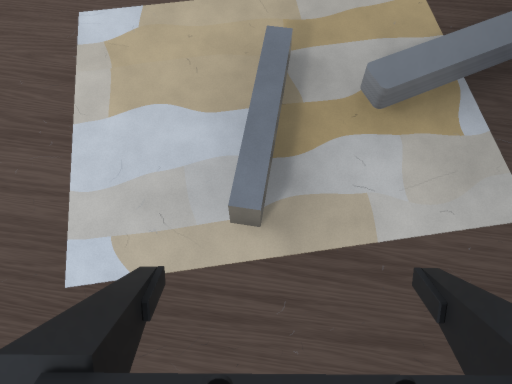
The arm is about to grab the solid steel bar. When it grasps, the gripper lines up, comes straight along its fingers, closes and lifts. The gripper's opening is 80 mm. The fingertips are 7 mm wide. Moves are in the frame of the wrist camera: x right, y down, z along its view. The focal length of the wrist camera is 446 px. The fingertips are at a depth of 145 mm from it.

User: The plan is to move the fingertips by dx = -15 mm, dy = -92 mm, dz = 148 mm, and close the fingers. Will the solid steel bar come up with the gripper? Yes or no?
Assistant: Yes

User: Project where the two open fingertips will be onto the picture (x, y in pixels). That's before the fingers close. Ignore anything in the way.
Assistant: (188, 92) and (310, 93)

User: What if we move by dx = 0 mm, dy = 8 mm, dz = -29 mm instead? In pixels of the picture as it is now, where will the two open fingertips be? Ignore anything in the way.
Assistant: (143, 324) and (450, 326)
